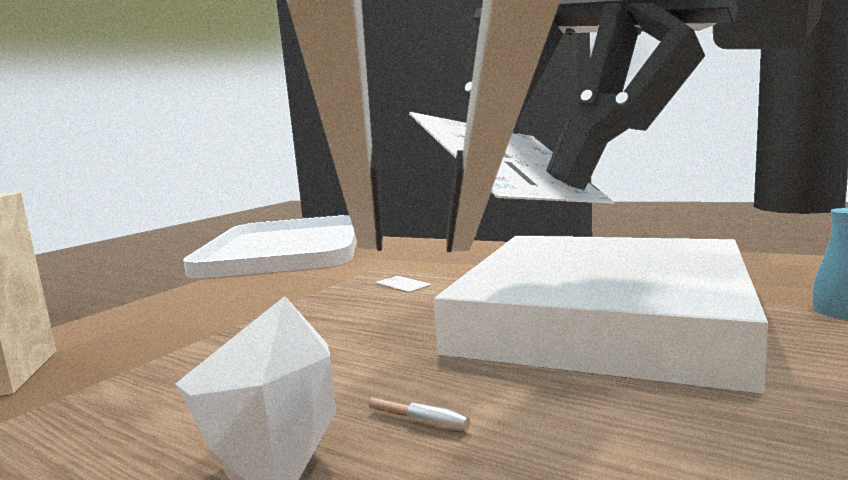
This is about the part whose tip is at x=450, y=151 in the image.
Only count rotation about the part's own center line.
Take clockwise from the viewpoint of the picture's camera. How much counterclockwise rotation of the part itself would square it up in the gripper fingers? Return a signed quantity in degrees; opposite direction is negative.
26
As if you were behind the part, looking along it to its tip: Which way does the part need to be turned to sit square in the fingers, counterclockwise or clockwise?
Clockwise
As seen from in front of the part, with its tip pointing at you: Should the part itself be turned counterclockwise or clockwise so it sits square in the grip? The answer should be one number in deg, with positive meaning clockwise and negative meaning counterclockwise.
-26
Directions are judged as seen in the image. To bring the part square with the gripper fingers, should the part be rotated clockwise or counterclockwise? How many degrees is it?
Counterclockwise, 26 deg
